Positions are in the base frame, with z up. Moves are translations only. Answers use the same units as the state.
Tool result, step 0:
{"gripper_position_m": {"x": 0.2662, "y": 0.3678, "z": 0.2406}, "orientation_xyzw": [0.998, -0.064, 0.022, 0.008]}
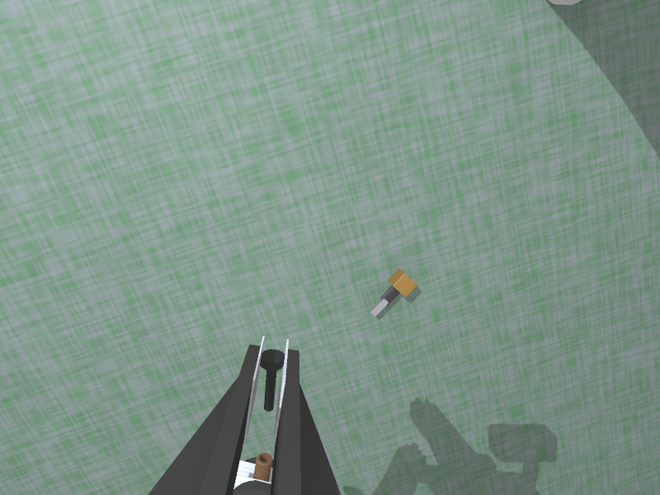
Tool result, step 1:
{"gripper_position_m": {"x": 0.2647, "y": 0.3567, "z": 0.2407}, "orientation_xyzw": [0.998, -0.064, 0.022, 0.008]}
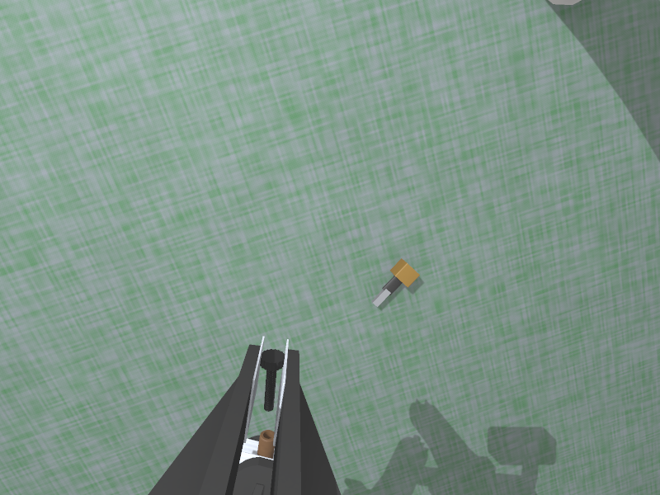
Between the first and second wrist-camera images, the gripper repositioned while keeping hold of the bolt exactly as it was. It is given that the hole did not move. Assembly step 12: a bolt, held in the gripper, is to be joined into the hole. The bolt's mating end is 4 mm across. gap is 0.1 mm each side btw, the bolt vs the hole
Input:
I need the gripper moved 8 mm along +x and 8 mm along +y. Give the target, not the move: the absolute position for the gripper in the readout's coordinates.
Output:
{"x": 0.2727, "y": 0.3647, "z": 0.2407}

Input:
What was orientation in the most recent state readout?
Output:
[0.998, -0.064, 0.022, 0.008]

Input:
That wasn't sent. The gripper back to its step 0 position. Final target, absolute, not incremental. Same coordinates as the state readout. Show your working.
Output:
Now at {"x": 0.2647, "y": 0.3567, "z": 0.2407}
Move by {"x": 0.0015, "y": 0.0111, "z": -0.0001}
x: 0.2647 + 0.0015 = 0.2662
y: 0.3567 + 0.0111 = 0.3678
z: 0.2407 - 0.0001 = 0.2406
=> {"x": 0.2662, "y": 0.3678, "z": 0.2406}
